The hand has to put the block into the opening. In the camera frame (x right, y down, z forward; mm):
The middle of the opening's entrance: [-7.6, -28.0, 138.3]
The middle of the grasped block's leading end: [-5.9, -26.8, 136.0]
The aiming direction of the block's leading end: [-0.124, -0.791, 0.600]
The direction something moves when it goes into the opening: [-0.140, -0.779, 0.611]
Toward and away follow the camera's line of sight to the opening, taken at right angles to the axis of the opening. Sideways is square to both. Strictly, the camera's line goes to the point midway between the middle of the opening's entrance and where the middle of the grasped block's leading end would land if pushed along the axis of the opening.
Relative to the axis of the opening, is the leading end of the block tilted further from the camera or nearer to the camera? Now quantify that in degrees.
Nearer, 1 degree
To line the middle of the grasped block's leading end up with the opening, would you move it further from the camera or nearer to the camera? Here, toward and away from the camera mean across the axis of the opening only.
Further
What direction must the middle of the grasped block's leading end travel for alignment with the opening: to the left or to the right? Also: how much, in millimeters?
Left, 1.5 mm
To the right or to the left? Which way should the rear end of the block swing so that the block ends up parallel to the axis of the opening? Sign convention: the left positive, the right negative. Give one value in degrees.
-1
